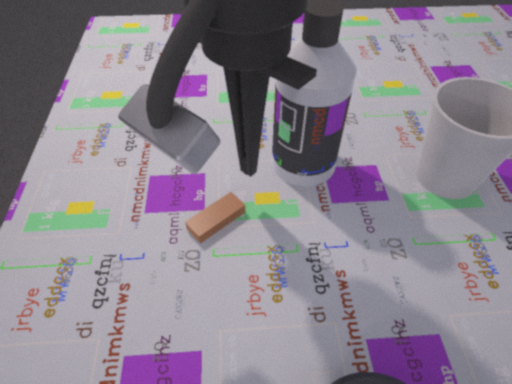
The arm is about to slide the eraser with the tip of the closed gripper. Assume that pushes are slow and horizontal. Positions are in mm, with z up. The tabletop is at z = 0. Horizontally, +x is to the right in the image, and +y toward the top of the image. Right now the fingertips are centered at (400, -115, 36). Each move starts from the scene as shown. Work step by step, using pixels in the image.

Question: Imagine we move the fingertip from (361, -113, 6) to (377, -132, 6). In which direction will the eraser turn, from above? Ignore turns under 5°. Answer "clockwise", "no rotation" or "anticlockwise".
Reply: Center of mass: (216, 216)
Path: (207, 192) to (224, 207)
Looking along the push, its line passes 12 mm left of the center of mass.
Pushing on the left turns it clockwise.
Answer: clockwise

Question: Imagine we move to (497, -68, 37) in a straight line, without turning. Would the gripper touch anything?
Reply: Path of the gripper's tip: (248, 172) to (351, 135)
Height above the table: 36 mm to 37 mm
After 33 mm, the body of the gripper hits the bottle at (315, 14).
Answer: Yes
